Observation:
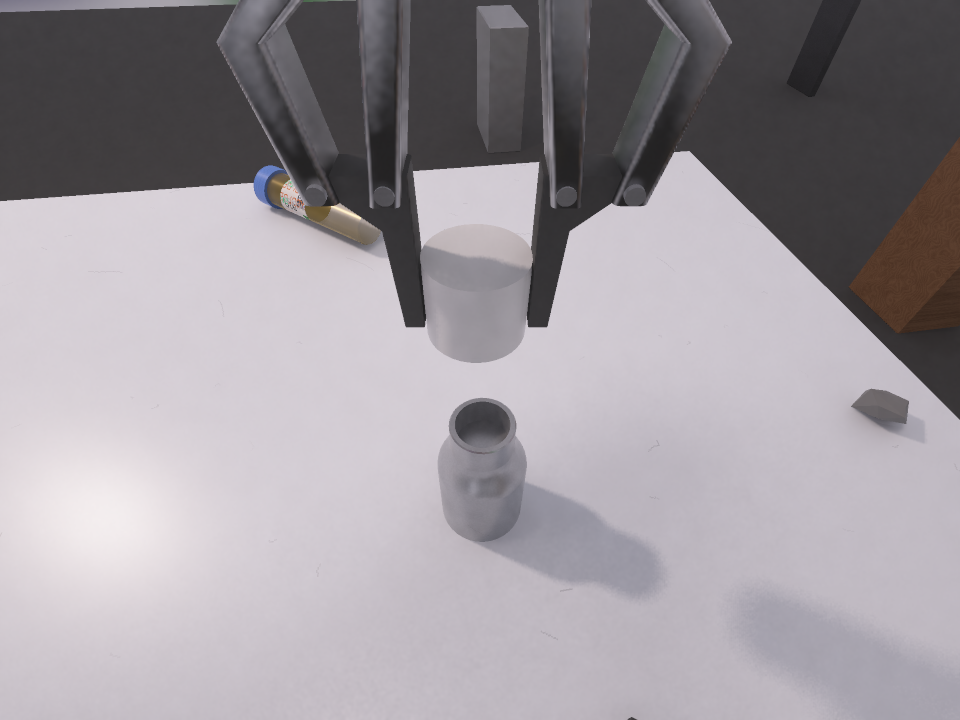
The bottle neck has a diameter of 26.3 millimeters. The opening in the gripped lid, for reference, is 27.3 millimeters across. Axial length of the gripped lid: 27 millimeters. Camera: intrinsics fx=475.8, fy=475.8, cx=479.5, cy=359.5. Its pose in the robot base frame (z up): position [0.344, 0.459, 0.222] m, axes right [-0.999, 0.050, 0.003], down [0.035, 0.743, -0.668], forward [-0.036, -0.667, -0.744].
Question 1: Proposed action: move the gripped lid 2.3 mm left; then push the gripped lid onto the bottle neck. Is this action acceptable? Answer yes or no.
No. That move goes the wrong way. Shift the gripped lid 2.3 mm right. Then slide it straight on.

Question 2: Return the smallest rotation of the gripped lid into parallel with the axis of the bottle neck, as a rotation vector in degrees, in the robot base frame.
[0, 0, 0]

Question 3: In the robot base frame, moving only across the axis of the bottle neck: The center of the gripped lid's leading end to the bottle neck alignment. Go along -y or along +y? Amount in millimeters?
+y, 0.4 mm

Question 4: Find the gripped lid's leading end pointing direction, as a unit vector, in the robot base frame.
[0.01, 0.00, -1.00]
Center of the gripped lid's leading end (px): (476, 327)
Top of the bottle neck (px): (482, 423)
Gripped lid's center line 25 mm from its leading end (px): (476, 259)
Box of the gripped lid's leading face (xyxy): [427, 295, 524, 363]
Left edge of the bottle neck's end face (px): (450, 423)
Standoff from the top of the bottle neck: 51.7 mm
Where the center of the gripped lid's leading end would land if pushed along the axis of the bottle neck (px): (476, 423)
